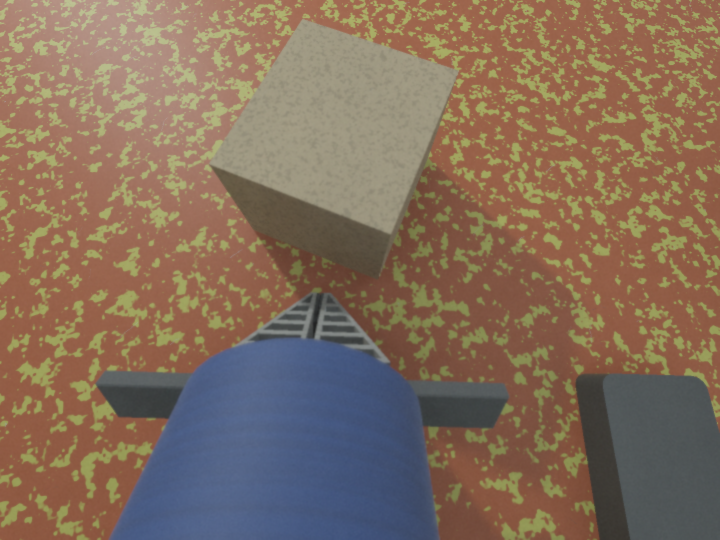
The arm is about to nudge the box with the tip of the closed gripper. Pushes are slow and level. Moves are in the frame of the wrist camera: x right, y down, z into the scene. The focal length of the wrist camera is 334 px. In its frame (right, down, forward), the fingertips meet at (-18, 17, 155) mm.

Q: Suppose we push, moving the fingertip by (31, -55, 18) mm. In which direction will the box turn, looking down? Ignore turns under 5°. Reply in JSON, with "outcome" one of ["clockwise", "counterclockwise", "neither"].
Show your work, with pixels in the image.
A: The push goes from (321, 306) to (385, 196).
In the image, it goes mostly up.
The center of mass is at (343, 160). Projected to the push's height, it's at (344, 180).
The push's line passes right of the center of mass.
Pushing up, right of the center of mass, turns it counterclockwise.
Answer: {"outcome": "counterclockwise"}

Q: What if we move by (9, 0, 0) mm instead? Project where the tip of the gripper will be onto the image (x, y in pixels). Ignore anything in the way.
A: (340, 306)

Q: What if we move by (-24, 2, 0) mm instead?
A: (268, 309)

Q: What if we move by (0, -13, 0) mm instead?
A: (321, 278)

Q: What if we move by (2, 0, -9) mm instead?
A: (323, 308)
